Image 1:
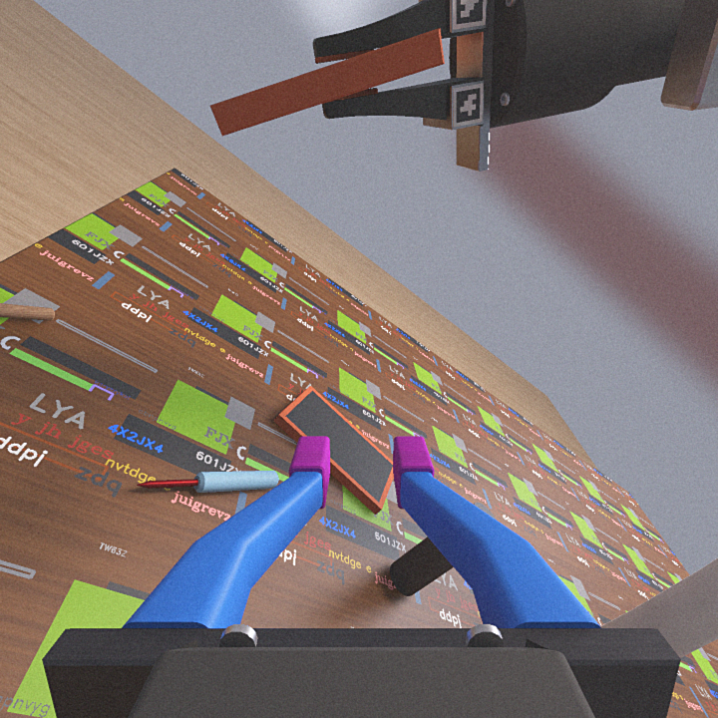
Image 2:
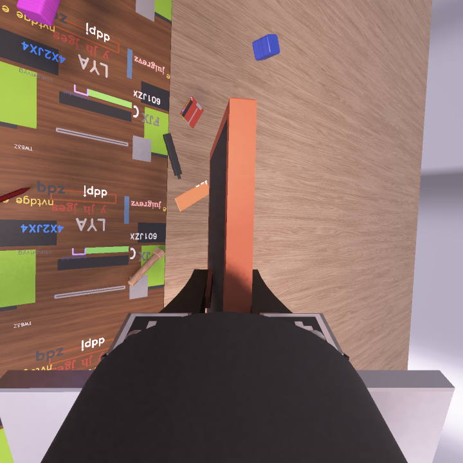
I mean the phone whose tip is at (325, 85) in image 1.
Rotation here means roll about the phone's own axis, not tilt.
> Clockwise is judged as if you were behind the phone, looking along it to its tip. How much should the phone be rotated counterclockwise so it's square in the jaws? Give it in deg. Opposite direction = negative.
+8
